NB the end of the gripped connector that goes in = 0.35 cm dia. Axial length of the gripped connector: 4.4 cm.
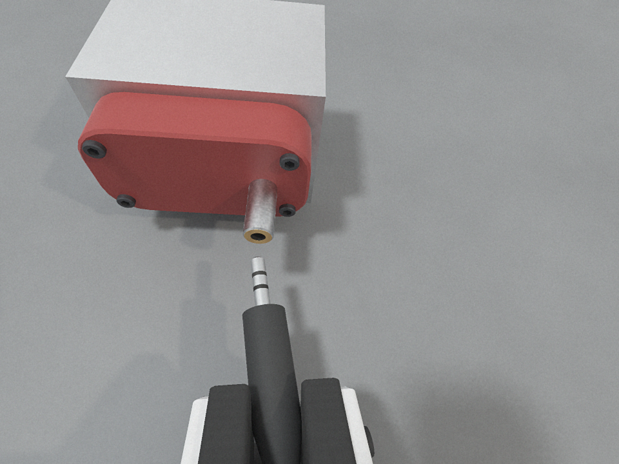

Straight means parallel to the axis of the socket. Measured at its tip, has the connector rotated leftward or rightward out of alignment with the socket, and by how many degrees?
Leftward, 11°
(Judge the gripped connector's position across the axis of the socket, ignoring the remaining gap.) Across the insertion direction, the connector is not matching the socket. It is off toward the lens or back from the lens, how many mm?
Back from the lens, 4 mm.
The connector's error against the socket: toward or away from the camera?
Away
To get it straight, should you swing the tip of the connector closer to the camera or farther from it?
closer
